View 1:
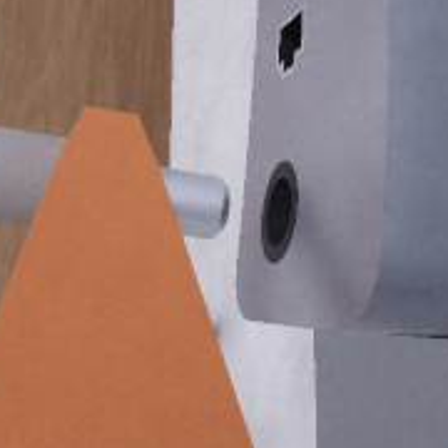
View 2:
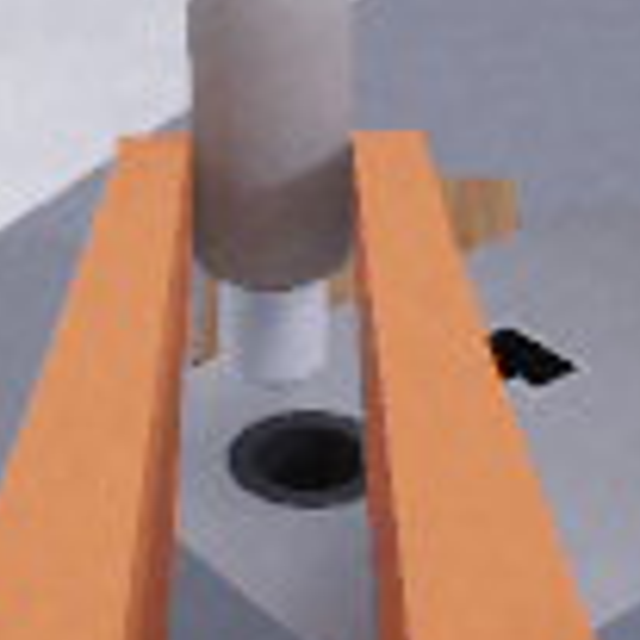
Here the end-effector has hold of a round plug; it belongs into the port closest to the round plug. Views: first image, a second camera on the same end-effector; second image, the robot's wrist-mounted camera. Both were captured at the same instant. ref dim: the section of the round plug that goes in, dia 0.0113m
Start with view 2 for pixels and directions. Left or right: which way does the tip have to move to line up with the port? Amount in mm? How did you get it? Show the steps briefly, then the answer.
Tip at [273, 368], port at [310, 458]
Gap along the axis ≈ 7.6 mm
Pushed straight in, it lands at [273, 427]
Its miss has a component of 37.2 px left
Scale that way ≈ 9.47 px/mm
Offset = 37.2 / 9.47 = 3.9 mm
So: right, 3.9 mm
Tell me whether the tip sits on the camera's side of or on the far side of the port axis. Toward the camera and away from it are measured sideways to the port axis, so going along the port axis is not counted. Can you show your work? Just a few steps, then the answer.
View 2: tip at [273, 368], port at [310, 458]
View 1: tip at [224, 208], port at [278, 212]
Let g be the gap along the axis, d the offset away from view 2's camera, and s the offset to the right in view 2
s ≈ -3.9 mm
In view 2 it looks 9.3 mm out along the axis: 0.81 g + 0.59 d + 0.01 s = 9.3
In view 1 it looks 0.5 mm across the axis (down is positive): -0.52 d - 0.85 s = 0.5
Solving: g = 7.6 mm, d = 5.4 mm
So: far side
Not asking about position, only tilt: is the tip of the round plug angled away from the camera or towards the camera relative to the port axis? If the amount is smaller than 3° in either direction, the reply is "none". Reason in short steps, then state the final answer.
Tip at [273, 368]
30 mm back along its center line: [270, 107]
If it were straight, that would be at [273, 113]
The difference has a component of 5.7 px away from the camera
At about 4.48 px/mm, that's 5.7 / 4.48 = 1.3 mm
Its back end leans asin(1.3 / 30) = 2° that way, so its tip points towards the camera
So: none
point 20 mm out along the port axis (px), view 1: [162, 198]
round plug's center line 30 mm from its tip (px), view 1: [52, 183]
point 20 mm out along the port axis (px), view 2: [312, 296]
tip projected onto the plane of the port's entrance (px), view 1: [265, 213]
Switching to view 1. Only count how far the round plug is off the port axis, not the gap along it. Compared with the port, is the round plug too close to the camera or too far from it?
Too far
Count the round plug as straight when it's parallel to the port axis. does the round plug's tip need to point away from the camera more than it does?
yes
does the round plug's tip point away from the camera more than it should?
no
